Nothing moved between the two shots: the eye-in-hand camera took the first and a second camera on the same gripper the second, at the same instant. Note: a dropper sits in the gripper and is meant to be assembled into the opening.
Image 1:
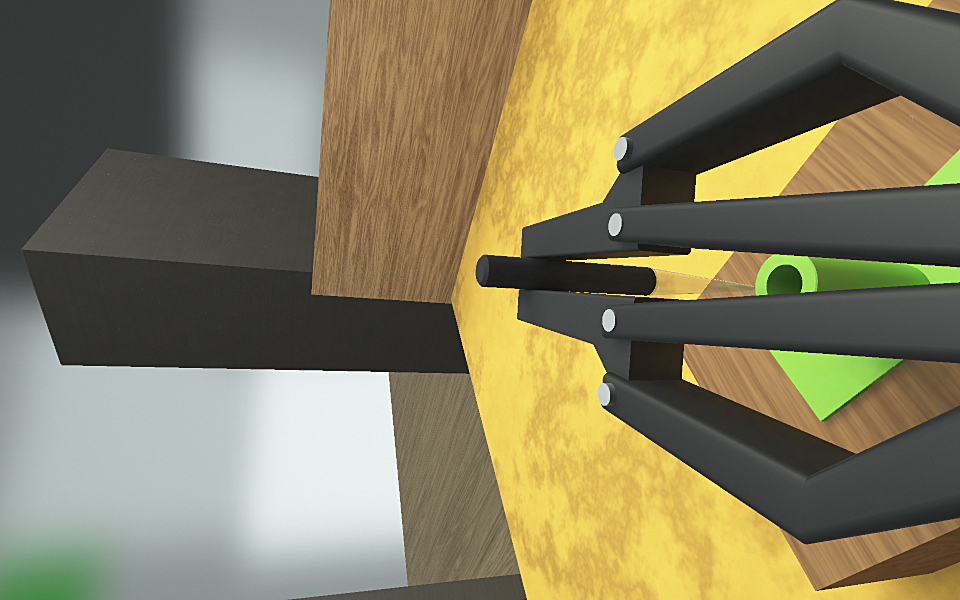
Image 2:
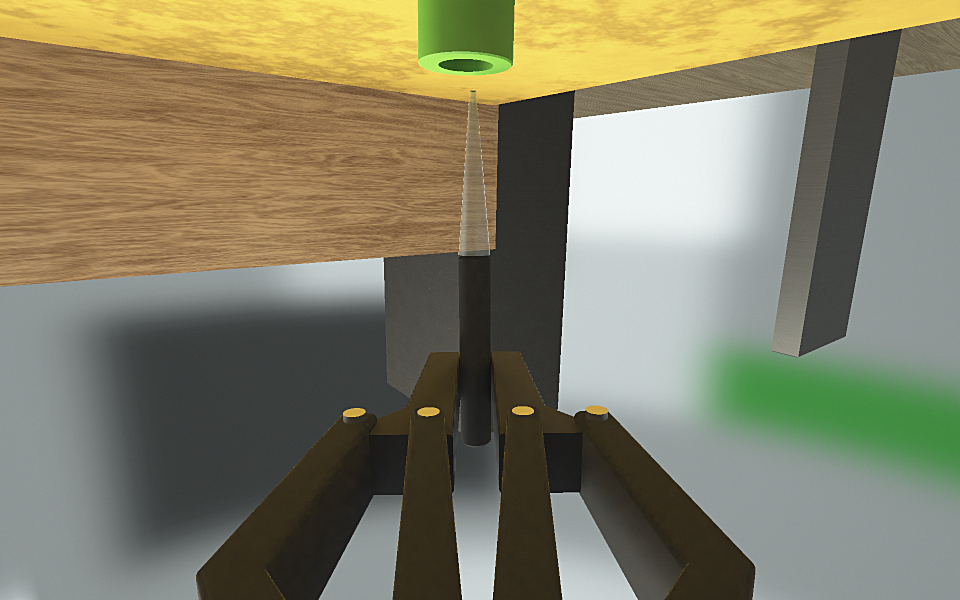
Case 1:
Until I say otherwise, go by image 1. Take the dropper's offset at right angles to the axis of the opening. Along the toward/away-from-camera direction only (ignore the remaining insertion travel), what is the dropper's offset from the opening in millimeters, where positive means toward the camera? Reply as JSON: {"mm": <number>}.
{"mm": -8}
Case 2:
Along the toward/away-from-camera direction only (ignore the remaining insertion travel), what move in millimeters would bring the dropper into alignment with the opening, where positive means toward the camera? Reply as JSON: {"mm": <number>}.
{"mm": 8}
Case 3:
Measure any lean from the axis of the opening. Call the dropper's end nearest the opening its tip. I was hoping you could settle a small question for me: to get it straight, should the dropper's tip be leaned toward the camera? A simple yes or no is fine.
Yes
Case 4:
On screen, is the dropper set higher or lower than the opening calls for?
lower
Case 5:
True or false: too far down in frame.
True
